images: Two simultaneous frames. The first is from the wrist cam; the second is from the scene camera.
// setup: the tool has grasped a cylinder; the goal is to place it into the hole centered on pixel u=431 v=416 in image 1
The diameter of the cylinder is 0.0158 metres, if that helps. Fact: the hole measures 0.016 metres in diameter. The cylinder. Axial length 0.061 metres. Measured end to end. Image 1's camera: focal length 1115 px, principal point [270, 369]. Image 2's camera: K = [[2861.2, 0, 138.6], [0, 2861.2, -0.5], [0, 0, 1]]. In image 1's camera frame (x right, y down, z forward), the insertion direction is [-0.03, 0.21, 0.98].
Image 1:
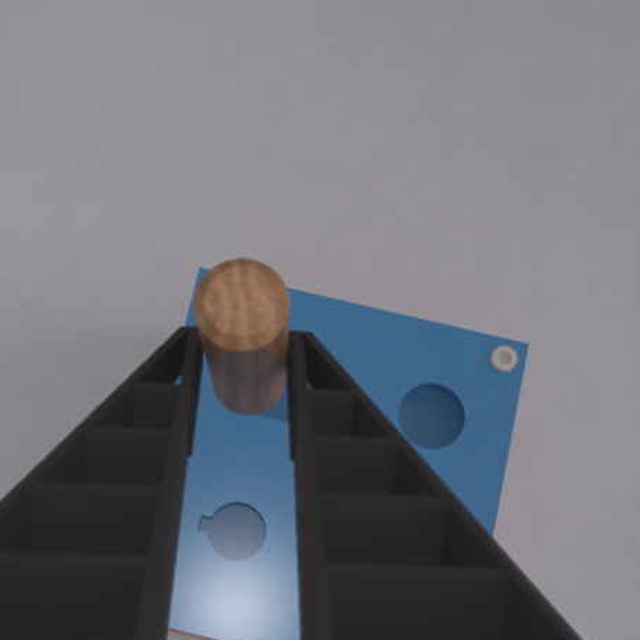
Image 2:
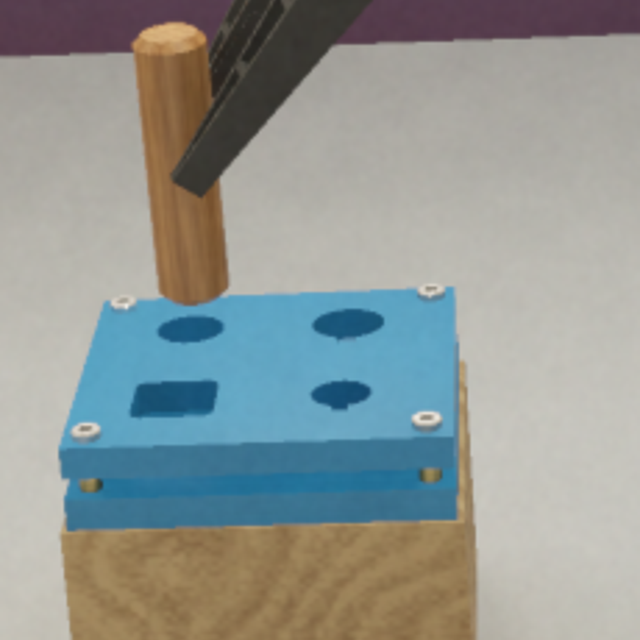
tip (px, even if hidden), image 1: [248, 380]
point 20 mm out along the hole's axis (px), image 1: [447, 400]
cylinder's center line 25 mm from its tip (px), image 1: [246, 353]
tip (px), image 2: [194, 294]
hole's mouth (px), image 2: [190, 329]
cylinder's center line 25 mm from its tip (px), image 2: [184, 188]
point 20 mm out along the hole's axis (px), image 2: [183, 250]
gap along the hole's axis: 26.7 mm
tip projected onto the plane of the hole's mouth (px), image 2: [204, 406]
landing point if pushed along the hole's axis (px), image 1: [247, 403]
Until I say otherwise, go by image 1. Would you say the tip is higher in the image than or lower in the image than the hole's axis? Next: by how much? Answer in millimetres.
2.8 mm higher
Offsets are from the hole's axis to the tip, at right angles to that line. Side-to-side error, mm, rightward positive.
-44.0 mm
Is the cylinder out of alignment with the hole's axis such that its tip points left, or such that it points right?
right
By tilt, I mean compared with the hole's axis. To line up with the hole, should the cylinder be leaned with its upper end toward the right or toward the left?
Its upper end should be leaned toward the right.
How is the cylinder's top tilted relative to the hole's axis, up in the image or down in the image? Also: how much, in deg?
1° up
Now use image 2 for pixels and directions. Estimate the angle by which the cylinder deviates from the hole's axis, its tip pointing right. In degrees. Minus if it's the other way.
1
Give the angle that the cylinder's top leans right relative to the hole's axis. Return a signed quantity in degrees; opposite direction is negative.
-1
